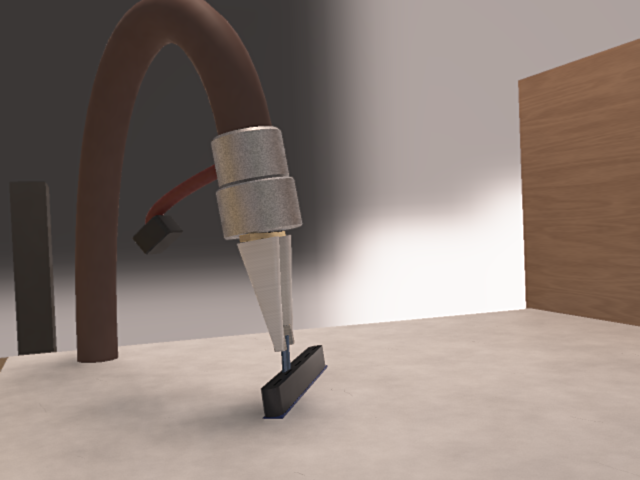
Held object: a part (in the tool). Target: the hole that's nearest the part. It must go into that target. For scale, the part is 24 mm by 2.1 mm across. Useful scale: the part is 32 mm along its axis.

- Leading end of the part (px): (286, 370)
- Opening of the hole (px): (288, 372)
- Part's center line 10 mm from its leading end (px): (285, 359)
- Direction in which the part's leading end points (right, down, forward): [0.06, 1.00, -0.04]
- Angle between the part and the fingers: 7.2 degrees
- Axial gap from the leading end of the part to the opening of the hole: 3 mm
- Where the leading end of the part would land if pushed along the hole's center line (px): (287, 373)

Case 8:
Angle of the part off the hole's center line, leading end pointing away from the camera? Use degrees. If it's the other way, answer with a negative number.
-2.2

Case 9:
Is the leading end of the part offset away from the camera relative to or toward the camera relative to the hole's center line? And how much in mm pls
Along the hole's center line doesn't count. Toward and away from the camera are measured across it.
Can't tell exactly from this view: somewhere between 8 mm toward and 13 mm away. A closer look or another angle would help.
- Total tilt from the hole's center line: 5.7 degrees
